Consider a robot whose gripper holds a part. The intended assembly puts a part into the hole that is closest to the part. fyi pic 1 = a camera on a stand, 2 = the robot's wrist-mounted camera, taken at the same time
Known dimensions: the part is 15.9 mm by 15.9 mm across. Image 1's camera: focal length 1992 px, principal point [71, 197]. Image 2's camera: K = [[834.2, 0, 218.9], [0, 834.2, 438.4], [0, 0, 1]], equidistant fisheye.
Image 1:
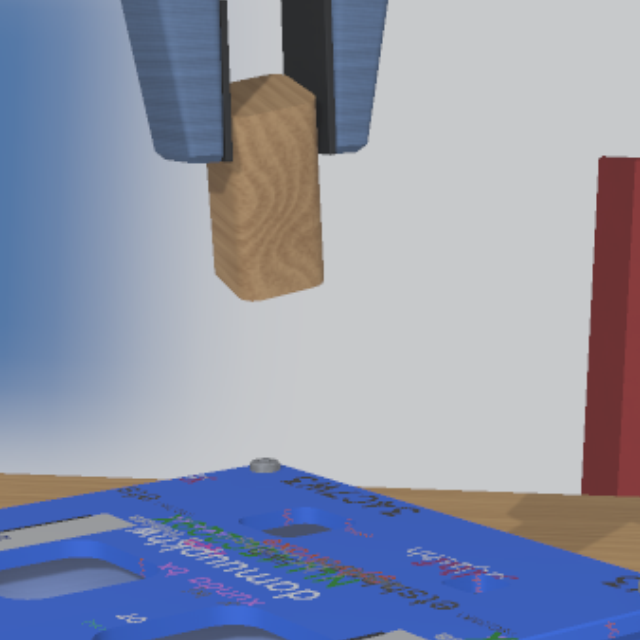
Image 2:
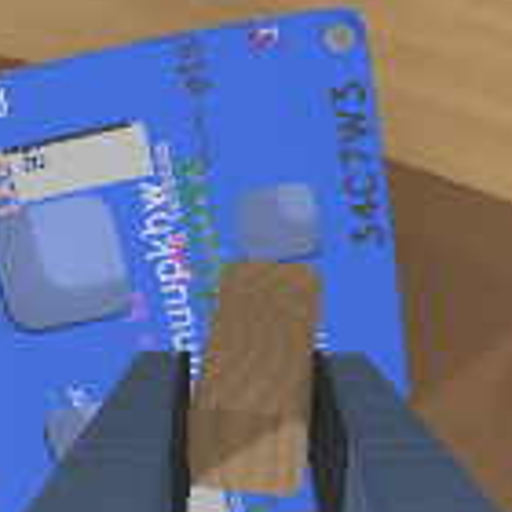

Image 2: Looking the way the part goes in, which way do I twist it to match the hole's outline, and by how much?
Counterclockwise, 11°
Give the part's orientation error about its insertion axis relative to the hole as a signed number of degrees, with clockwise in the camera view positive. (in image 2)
11°
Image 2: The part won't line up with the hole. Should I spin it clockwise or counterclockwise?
Spin it 11° counterclockwise.
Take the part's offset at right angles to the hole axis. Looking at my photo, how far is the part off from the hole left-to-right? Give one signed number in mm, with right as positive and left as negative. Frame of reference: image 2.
-4.2 mm
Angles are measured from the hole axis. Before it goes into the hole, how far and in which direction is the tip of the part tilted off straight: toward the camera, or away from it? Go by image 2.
15° toward the camera
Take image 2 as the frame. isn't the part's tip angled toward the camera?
yes
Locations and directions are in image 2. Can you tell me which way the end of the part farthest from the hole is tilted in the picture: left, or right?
Left
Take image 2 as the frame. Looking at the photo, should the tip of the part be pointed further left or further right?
It should be pointed further left.
